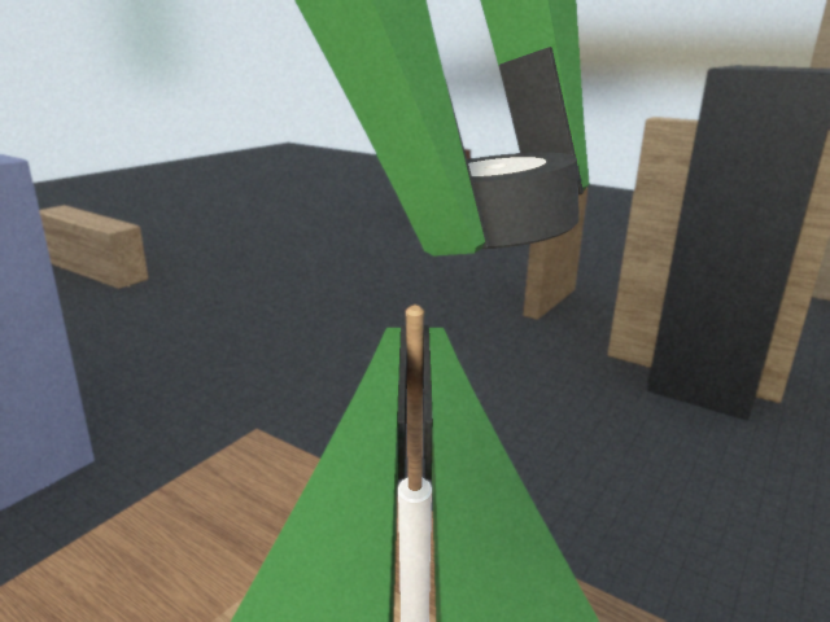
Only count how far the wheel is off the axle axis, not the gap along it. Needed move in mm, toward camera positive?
24 mm
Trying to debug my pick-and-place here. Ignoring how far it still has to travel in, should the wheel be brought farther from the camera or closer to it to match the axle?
Closer
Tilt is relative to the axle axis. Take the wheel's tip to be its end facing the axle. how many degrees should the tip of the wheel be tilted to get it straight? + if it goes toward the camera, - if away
-11.8°
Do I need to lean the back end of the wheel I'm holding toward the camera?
Yes.
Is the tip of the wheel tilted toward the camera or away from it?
toward
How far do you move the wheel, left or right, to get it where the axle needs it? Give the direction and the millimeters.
20 mm left
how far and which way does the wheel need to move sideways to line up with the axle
20 mm left
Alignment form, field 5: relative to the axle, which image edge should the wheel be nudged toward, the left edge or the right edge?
Left edge
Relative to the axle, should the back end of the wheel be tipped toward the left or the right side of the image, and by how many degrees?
Toward the right side, 8.2 degrees
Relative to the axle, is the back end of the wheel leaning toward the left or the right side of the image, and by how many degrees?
Toward the left side, 8.2 degrees
